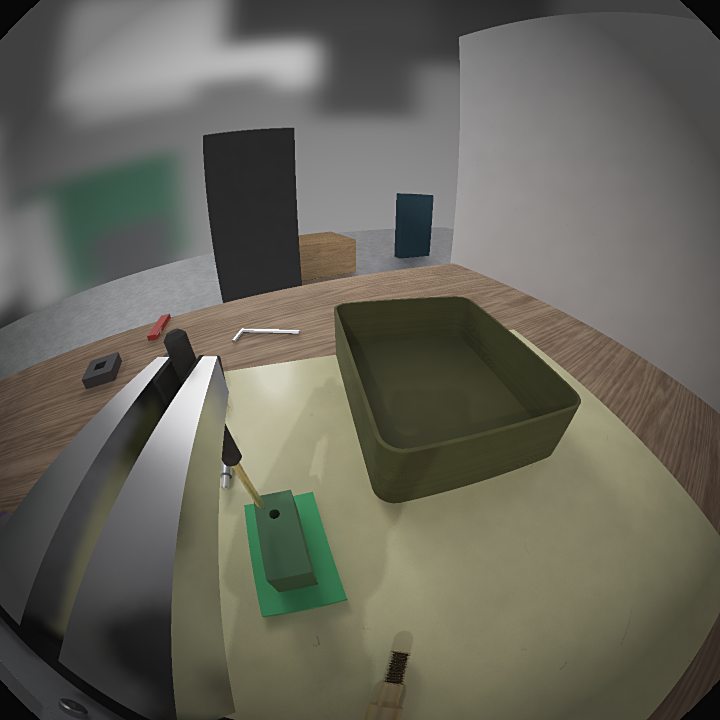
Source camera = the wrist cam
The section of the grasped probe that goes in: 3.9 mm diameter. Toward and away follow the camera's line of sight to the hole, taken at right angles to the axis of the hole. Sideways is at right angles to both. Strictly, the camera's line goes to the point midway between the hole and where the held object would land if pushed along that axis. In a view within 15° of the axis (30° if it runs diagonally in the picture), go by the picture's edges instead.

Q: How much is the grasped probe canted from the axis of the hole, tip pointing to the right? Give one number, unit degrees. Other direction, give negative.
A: 4
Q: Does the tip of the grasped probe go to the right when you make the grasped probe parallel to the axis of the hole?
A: no
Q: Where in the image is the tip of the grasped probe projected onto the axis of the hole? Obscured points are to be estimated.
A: (271, 507)
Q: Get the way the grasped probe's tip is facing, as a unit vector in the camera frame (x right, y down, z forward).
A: [0.16, 0.87, 0.46]
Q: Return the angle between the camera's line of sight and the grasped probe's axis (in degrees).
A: 42 degrees
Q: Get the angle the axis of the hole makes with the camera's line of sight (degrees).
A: 30 degrees
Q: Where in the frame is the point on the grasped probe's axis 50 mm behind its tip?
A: (220, 437)
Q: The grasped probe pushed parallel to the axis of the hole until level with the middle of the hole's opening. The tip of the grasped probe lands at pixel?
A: (267, 516)
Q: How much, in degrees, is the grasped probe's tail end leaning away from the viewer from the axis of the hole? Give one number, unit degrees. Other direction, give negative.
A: 10
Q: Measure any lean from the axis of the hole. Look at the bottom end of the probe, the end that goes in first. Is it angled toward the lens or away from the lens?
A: toward
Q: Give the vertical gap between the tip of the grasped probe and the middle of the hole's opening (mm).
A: 7.0 mm
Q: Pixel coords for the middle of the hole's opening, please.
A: (274, 514)
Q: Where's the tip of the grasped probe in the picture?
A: (264, 509)
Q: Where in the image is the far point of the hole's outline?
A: (272, 509)
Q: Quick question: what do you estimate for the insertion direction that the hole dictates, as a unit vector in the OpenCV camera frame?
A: [0.00, 0.83, 0.55]
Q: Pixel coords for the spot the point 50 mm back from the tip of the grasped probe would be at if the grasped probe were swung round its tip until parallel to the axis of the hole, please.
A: (234, 446)
